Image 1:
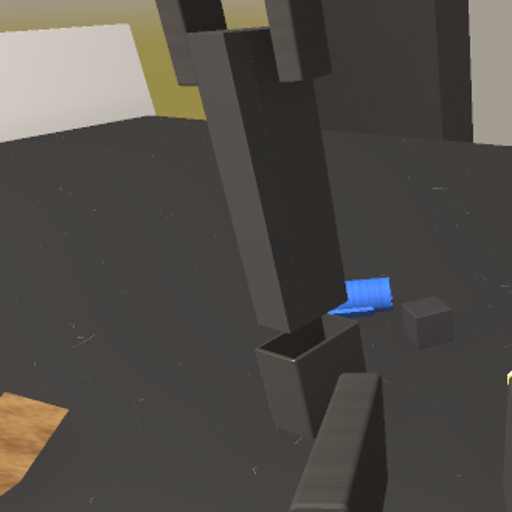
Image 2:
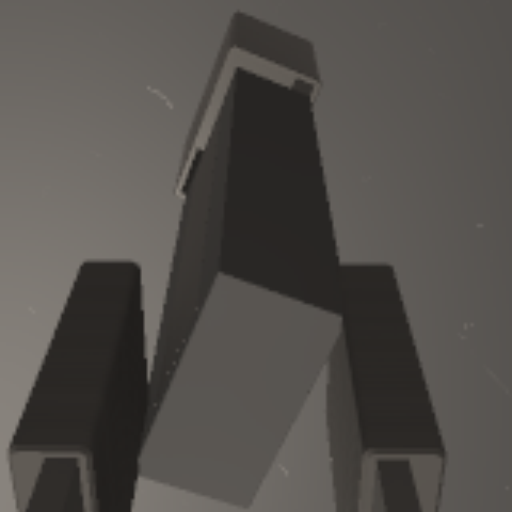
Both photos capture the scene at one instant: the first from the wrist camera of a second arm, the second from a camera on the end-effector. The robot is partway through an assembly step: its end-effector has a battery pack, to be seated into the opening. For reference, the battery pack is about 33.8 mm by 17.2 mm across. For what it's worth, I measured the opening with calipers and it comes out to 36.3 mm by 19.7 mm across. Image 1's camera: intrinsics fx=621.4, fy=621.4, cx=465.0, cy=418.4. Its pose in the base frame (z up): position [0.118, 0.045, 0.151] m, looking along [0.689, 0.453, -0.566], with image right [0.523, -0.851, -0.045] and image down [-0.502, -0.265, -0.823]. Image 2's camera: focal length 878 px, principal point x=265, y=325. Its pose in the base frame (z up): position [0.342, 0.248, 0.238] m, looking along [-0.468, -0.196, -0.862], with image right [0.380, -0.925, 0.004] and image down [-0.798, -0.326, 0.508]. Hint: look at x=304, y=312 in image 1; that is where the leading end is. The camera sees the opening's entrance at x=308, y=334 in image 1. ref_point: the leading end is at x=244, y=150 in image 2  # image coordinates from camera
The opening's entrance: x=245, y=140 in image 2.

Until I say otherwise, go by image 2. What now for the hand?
It's lined up and straight, so guide it straight in.

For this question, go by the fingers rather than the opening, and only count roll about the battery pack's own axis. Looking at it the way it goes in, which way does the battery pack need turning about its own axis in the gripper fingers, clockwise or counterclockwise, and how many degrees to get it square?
22° counterclockwise

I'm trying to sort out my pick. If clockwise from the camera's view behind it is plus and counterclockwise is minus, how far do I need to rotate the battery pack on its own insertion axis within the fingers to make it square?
-22°
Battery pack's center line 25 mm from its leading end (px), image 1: x=292, y=252
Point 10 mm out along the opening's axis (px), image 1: x=303, y=312
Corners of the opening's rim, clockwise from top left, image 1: x=258, y=347, x=320, y=312, x=355, y=321, x=294, y=358
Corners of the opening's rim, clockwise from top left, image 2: x=234, y=51, x=315, y=85, x=255, y=221, x=180, y=192
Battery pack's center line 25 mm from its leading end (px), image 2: x=243, y=192
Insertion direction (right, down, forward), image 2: [0.00, -0.51, 0.86]
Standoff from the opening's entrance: 9 mm
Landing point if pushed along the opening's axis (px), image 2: x=245, y=137
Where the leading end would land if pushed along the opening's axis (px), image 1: x=309, y=333
